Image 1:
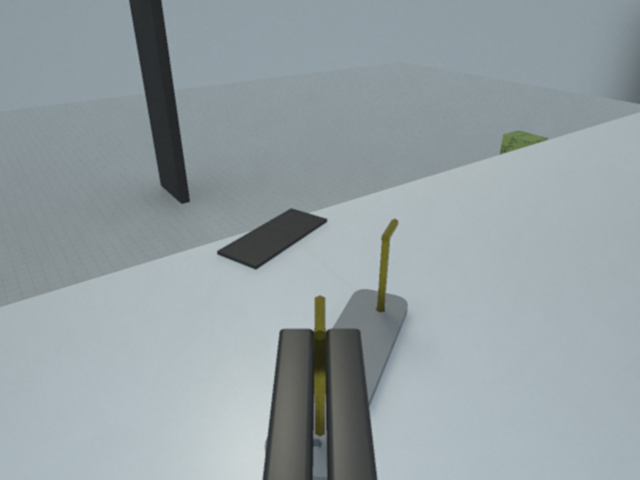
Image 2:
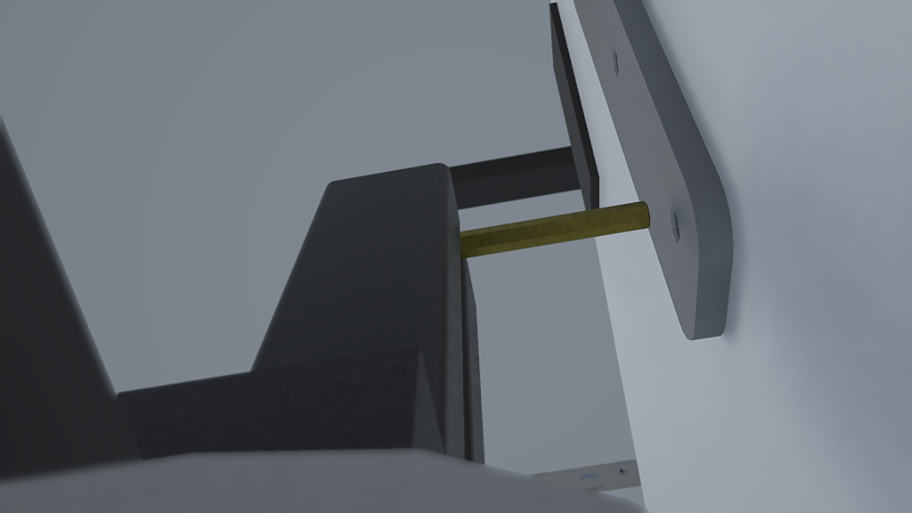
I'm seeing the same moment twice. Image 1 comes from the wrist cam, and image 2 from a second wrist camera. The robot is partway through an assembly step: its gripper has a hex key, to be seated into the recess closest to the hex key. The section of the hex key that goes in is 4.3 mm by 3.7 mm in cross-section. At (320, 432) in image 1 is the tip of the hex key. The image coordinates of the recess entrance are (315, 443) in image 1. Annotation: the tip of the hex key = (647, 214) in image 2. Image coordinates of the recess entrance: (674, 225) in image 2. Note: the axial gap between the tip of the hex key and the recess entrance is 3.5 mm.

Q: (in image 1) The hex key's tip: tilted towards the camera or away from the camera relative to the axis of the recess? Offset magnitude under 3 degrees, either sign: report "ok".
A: ok
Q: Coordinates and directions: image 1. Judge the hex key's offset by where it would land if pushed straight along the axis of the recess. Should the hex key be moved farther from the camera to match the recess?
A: No
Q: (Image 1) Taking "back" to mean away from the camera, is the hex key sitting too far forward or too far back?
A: too far back
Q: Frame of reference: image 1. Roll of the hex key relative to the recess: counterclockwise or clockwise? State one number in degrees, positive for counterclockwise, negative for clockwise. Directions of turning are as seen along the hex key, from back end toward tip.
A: 22.2
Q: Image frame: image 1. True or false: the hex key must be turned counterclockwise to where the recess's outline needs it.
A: False
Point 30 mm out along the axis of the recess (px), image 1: (315, 383)
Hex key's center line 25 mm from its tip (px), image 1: (320, 382)
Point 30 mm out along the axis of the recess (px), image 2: (478, 257)
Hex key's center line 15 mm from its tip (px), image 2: (550, 230)
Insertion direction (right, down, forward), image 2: [0.98, -0.16, -0.07]
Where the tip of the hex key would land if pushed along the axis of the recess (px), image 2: (671, 210)
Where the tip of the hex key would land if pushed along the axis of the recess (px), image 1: (320, 438)
